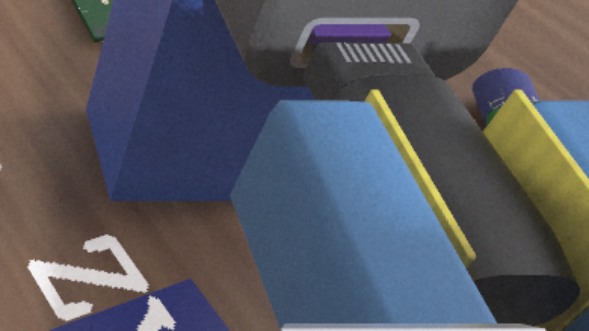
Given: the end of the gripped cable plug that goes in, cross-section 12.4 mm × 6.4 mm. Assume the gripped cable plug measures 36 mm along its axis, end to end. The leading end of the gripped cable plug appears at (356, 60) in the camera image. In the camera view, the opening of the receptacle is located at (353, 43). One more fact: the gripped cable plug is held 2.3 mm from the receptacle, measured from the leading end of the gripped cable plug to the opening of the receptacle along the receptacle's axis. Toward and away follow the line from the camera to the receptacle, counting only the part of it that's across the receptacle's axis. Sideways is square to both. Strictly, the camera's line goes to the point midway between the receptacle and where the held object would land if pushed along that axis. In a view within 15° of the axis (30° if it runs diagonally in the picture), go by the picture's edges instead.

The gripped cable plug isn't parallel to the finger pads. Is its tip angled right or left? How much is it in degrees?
Right, 1°

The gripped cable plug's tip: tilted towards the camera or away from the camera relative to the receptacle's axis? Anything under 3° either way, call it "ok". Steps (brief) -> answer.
If it were straight, the gripped cable plug would be seen about 51° from end-on
It's seen about 49° from end-on
Its tail end leans 51 - 49 = 2° towards the camera, so its tip points away from the camera
Answer: ok

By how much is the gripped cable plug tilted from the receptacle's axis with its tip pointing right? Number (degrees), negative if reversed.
0

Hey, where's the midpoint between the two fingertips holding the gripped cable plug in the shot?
(410, 141)

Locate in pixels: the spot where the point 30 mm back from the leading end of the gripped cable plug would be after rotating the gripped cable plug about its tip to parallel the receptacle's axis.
(478, 257)

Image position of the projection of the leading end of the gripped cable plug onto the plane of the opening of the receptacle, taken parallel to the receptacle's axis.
(349, 48)
